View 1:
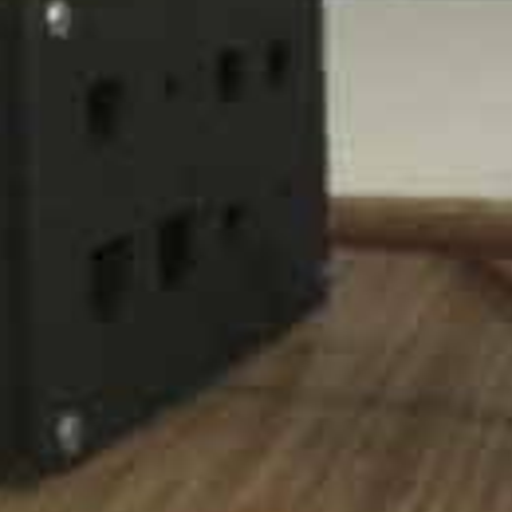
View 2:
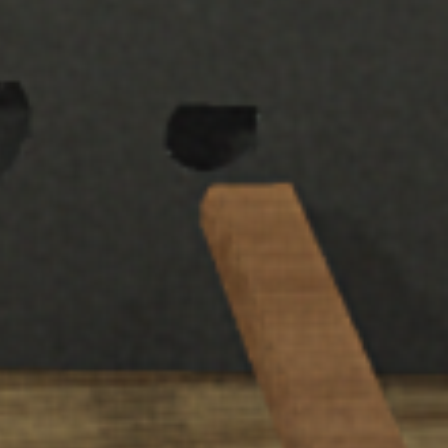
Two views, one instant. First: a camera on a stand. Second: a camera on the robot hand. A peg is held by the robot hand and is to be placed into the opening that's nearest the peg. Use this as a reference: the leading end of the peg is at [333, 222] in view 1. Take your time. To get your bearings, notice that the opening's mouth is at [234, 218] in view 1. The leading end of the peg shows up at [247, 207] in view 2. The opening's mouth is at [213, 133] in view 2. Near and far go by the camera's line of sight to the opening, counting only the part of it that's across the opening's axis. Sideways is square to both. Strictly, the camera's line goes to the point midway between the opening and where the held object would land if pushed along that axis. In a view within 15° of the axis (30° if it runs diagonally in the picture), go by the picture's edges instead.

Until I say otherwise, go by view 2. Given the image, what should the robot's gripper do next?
It's lined up and straight, so push it straight in.
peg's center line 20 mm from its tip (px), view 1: [465, 230]
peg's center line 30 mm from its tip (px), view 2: [318, 386]
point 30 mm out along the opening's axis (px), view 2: [279, 289]
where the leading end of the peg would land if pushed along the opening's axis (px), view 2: [214, 130]
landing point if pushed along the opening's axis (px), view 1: [234, 216]
